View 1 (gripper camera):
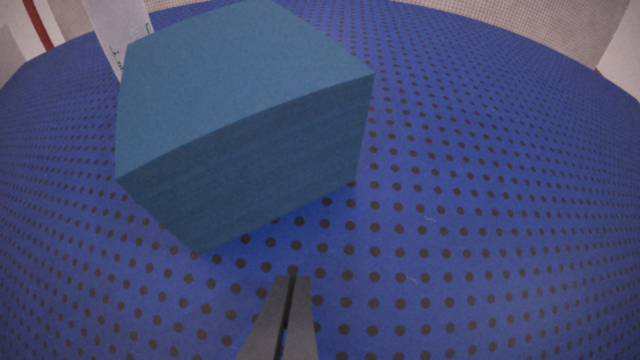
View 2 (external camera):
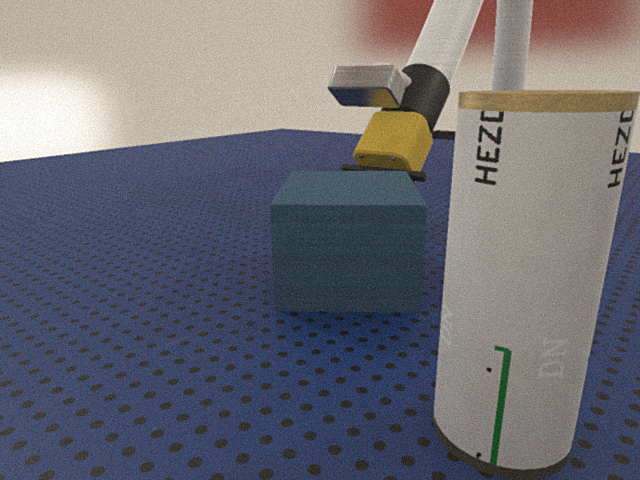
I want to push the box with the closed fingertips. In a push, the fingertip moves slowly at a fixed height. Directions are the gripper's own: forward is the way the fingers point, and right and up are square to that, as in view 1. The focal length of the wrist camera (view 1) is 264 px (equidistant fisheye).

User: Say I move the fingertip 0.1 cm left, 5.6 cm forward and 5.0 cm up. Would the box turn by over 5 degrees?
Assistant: Yes

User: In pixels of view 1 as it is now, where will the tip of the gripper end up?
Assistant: (302, 139)

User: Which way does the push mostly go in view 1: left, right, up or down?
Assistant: up

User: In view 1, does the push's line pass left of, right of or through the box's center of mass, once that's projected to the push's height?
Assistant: Right of it

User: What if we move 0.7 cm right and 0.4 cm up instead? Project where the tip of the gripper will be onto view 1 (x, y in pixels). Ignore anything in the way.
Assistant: (310, 272)

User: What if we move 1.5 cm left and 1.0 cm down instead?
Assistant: (259, 295)
